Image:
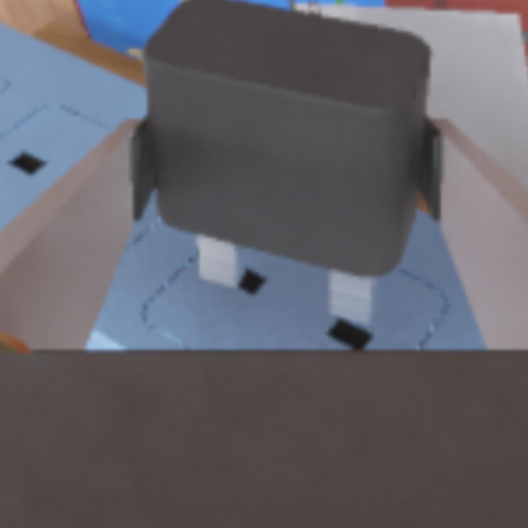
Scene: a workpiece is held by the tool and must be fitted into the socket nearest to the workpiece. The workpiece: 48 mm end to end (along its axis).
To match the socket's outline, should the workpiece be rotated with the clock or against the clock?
with
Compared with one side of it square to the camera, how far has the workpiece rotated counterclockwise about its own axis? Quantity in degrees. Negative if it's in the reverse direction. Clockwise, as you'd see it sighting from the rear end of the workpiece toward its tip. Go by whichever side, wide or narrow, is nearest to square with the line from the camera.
-19
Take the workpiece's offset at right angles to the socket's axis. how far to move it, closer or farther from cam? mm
farther, 8.9 mm
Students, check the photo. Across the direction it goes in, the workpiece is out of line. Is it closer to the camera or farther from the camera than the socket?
Closer
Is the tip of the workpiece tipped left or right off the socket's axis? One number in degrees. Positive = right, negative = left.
0
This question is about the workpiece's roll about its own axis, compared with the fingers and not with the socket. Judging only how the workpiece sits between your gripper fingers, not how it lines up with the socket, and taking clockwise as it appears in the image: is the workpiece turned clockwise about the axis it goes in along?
Yes
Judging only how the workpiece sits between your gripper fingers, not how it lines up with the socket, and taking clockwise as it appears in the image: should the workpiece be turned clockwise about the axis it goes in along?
No
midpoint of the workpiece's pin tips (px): (286, 293)
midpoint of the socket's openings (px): (296, 306)
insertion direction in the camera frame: [0.00, 0.84, 0.54]
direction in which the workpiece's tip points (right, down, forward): [0.00, 0.84, 0.54]
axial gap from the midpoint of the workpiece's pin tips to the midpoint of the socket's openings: 13.3 mm
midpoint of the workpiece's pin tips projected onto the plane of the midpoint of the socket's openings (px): (286, 347)
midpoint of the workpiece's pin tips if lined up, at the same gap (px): (296, 252)
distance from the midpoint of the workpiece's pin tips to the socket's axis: 9.0 mm
